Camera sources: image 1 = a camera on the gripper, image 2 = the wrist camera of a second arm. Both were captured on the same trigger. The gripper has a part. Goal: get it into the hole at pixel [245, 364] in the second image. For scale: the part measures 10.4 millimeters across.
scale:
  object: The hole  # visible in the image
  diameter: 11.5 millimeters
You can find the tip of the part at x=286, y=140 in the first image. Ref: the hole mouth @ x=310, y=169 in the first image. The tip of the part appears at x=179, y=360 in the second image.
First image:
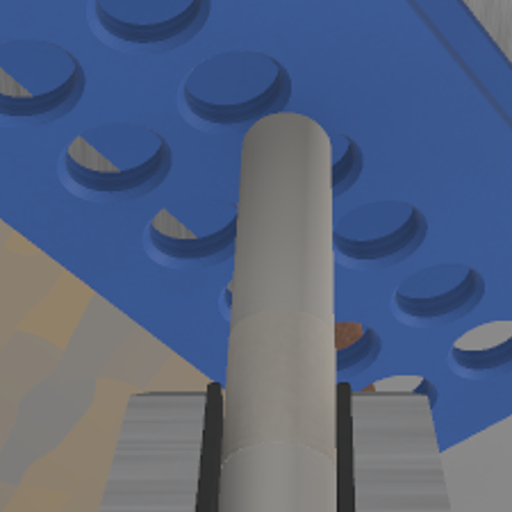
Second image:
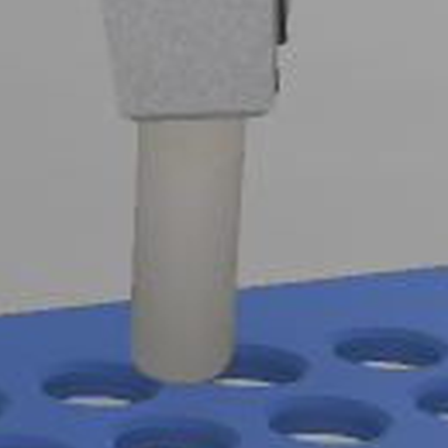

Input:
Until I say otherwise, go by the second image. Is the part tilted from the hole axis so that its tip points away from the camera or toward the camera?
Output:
Away
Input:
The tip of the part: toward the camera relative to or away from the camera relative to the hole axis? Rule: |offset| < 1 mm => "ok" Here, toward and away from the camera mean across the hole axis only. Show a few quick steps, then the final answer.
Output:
The second image: tip at x=179, y=360, hole at x=245, y=364
The first image: tip at x=286, y=140, hole at x=310, y=169
Let g be the gap along the axis, d the offset away from the second image's camera, and s the offset to the right in the second image
s ≈ -6.7 mm
In the second image it looks 0.0 mm out along the axis: 0.94 g + 0.33 d = 0.0
In the first image it looks -2.1 mm across the axis (right is positive): 1.0 d - 0.08 s = -2.1
Solving: g = 0.9 mm, d = -2.6 mm
Answer: Toward
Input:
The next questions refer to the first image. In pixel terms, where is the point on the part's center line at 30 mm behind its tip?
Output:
x=280, y=401
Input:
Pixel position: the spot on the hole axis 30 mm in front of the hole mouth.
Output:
x=359, y=421
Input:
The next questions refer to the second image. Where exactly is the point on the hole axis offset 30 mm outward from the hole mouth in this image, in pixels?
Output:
x=263, y=79
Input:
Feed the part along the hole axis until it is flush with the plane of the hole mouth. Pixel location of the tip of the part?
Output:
x=179, y=369
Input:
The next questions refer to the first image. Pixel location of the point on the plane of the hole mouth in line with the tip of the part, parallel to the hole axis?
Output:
x=285, y=134
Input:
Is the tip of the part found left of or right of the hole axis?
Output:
Left
